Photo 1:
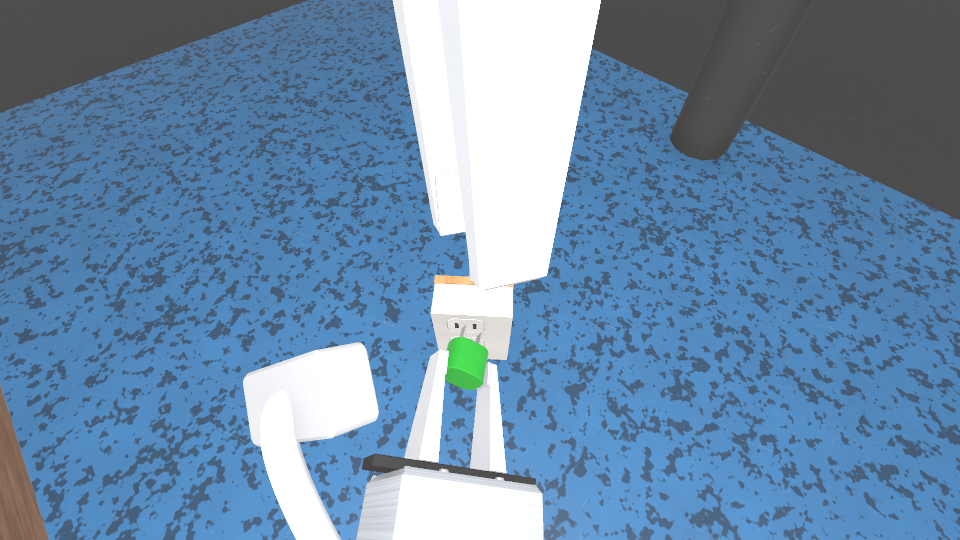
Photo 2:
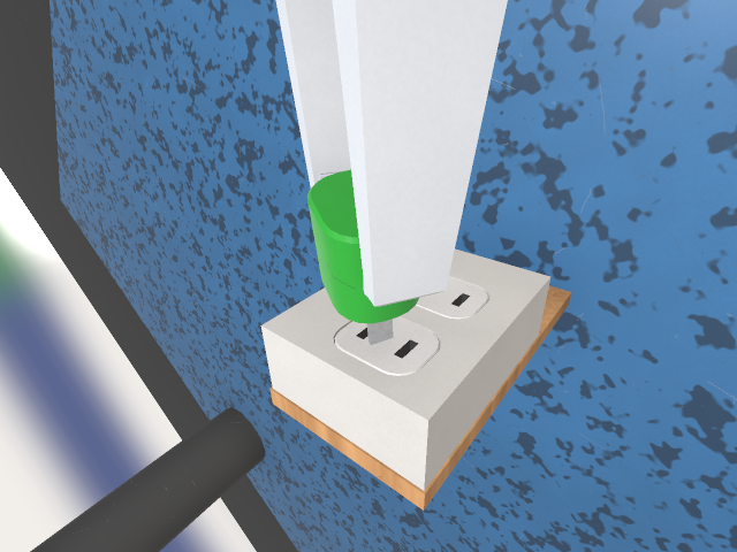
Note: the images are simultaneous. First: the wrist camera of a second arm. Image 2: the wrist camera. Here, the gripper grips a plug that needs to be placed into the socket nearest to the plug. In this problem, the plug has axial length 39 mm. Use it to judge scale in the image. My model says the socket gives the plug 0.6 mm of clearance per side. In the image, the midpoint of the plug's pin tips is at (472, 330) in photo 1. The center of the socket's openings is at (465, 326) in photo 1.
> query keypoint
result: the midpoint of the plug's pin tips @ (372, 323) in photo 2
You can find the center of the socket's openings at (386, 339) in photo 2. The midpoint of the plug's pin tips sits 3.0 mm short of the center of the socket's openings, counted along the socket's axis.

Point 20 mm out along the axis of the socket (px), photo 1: (463, 352)
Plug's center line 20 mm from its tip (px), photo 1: (467, 354)
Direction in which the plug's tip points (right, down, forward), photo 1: [0.17, -0.70, 0.70]
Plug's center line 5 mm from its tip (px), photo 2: (371, 310)
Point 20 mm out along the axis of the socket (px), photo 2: (386, 274)
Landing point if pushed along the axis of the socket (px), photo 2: (372, 332)
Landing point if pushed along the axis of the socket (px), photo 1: (472, 326)
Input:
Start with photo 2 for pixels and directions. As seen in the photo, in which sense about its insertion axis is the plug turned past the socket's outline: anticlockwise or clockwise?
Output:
clockwise
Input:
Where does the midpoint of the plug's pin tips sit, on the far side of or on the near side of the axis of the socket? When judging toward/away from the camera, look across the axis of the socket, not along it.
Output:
Far side
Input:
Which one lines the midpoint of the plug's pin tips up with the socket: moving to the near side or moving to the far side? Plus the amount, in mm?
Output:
3.2 mm to the near side
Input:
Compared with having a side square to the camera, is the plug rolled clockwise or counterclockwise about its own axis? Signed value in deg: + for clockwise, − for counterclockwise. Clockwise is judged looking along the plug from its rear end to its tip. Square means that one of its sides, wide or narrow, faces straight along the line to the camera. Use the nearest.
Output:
-17.9
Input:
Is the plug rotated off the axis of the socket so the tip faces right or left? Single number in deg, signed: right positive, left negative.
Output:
1.6
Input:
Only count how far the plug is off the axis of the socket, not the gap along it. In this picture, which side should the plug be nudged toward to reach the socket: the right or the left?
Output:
It should be nudged toward the right.
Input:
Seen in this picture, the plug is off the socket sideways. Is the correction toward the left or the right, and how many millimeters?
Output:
Toward the right, 3.9 mm
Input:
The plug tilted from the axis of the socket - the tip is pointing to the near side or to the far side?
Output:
Far side
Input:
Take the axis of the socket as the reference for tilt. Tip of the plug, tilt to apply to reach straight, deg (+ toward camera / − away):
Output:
12.6°
